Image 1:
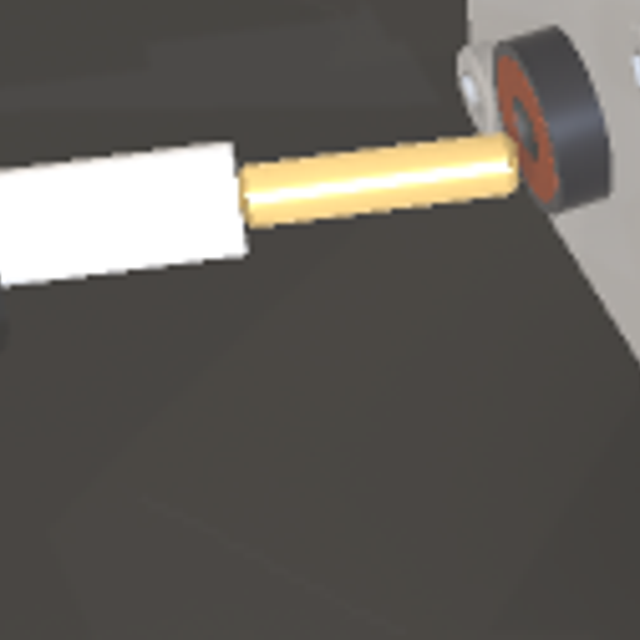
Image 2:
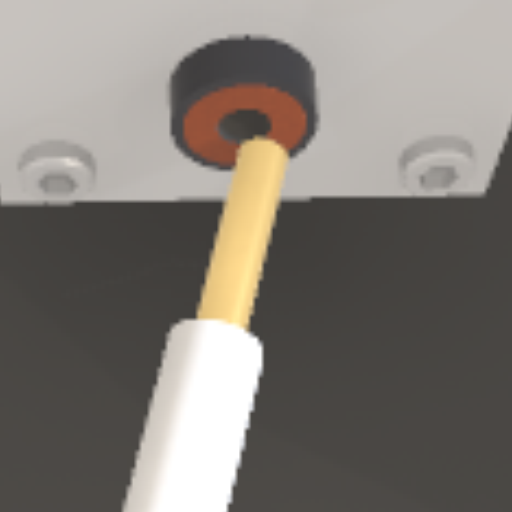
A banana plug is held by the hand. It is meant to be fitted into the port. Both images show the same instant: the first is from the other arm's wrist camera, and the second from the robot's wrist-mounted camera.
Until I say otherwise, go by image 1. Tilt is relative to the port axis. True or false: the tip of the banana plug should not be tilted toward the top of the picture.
False
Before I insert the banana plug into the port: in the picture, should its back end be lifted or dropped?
Dropped
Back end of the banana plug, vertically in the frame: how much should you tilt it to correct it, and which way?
10.0°, down
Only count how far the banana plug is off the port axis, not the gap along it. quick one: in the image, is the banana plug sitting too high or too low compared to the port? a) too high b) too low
b
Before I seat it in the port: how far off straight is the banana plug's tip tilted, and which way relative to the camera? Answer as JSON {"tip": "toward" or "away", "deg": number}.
{"tip": "toward", "deg": 11.5}
